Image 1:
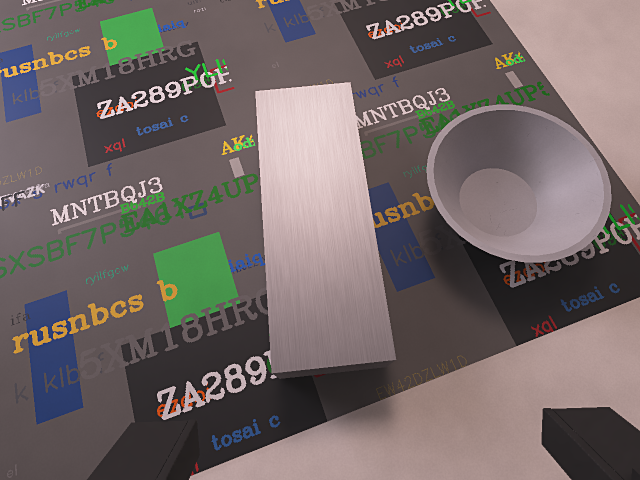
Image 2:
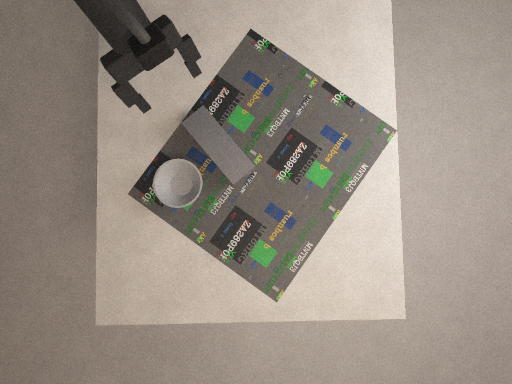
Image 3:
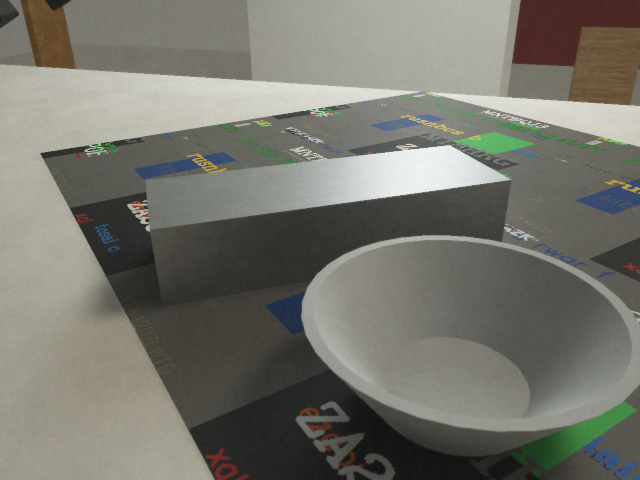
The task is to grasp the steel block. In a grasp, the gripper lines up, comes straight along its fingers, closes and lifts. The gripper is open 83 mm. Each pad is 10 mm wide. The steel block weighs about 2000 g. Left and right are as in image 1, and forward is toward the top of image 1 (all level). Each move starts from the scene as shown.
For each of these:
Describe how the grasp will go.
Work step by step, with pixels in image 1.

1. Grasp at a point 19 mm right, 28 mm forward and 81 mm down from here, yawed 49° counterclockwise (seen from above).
Open fingertips: (335, 435) and (443, 284)
Their height above the table: 22 mm
Way in: clear.
The fingers overlap it by 10 mm from their tips.
They meet a corner or a slope.
That's too steep for friction to hold.
Answer: It slips out as the fingers close.

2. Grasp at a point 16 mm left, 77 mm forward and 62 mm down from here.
Open fingertips: (221, 238) and (406, 232)
Their height above the table: 41 mm
Way in: clear.
Between the pads: nothing. They close 7 mm short of it.
Answer: The fingers miss it, and close on air.
